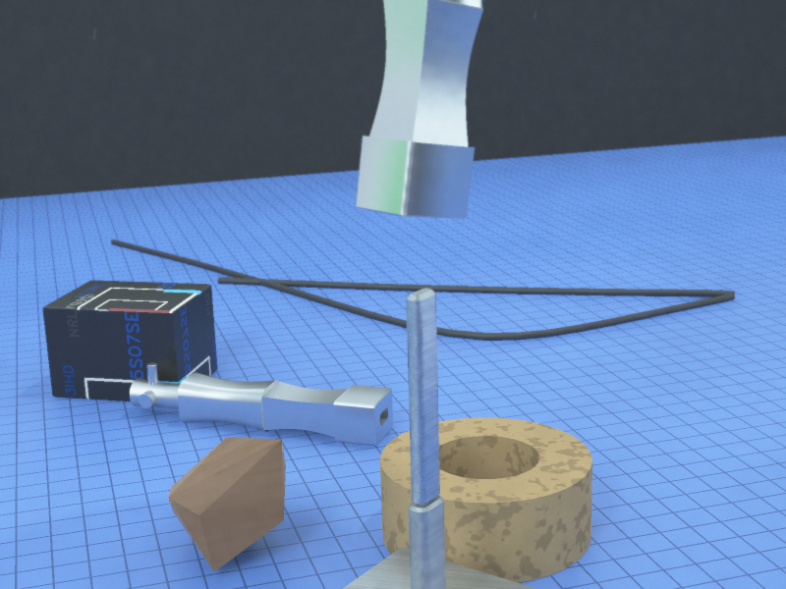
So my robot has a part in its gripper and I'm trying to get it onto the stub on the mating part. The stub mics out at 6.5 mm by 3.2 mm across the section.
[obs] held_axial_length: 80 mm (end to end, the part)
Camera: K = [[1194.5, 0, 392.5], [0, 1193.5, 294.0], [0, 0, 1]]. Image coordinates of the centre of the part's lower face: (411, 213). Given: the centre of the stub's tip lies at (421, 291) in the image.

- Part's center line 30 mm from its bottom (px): (430, 32)
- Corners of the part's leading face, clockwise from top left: (353, 207), (418, 210), (468, 219), (402, 217)
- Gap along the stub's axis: 15.4 mm
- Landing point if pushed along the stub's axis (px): (413, 301)

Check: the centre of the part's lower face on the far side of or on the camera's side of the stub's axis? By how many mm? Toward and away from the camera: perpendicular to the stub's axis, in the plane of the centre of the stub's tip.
Camera's side, 5.8 mm

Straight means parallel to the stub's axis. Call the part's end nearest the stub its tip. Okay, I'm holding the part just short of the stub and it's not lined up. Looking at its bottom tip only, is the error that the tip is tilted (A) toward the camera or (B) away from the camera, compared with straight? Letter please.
A

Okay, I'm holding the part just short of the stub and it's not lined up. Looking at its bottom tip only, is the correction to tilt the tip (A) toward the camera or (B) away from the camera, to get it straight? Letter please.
B

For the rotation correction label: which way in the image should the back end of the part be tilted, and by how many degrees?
Left, 8°

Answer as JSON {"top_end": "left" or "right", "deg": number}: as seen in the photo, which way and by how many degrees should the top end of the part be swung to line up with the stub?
{"top_end": "left", "deg": 8}

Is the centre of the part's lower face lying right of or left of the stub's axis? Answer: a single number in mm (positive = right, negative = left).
-1.4

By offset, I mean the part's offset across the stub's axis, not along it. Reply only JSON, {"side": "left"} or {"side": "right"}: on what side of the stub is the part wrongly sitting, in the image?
{"side": "left"}

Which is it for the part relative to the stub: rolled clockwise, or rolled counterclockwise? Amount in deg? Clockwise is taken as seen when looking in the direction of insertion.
Clockwise, 12 deg

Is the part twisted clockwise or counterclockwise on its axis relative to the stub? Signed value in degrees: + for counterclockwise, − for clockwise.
-12
